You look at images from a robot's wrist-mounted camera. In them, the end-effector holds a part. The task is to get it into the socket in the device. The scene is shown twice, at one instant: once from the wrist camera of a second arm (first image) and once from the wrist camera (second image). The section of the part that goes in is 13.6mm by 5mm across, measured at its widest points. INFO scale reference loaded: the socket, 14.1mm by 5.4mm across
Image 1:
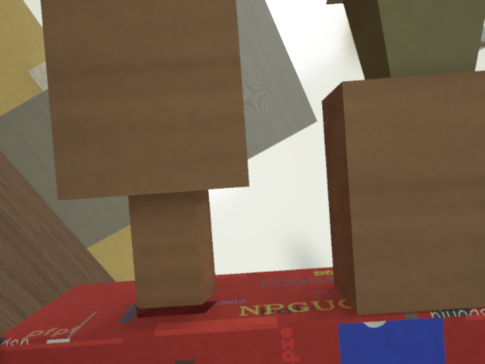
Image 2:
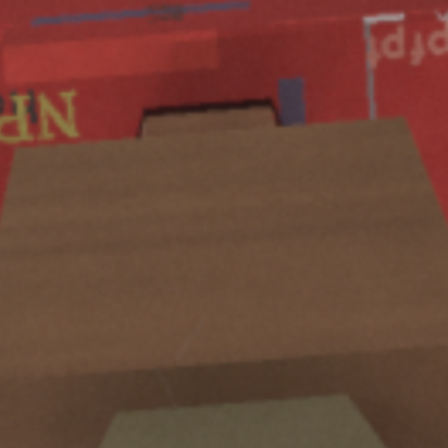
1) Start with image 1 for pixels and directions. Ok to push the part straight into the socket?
Yes. It's lined up and straight, so guide it straight in.
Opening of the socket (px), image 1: (174,309)
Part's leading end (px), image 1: (173,301)
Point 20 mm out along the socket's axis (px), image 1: (164,186)
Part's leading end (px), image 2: (210,140)
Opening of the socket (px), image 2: (209,134)
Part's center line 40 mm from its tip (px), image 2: (230,388)
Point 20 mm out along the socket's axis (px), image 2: (218,236)
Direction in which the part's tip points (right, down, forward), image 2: [0.00, -0.22, 0.98]
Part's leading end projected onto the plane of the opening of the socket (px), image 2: (209,134)
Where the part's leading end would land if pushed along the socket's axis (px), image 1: (174,309)
